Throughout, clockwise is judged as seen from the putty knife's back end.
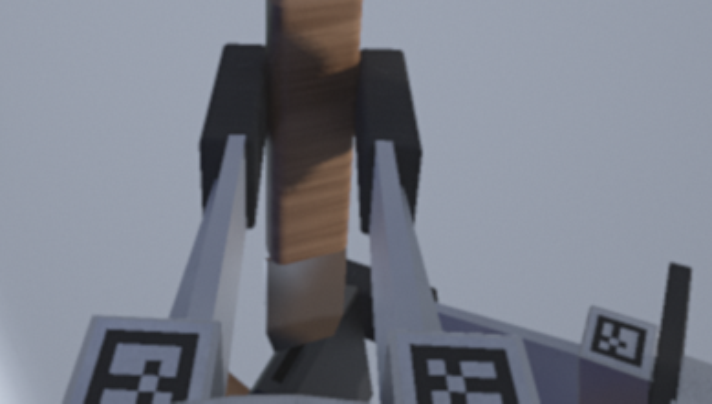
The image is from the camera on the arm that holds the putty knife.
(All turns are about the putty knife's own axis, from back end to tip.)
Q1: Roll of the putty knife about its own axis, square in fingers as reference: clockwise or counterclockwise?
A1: Counterclockwise
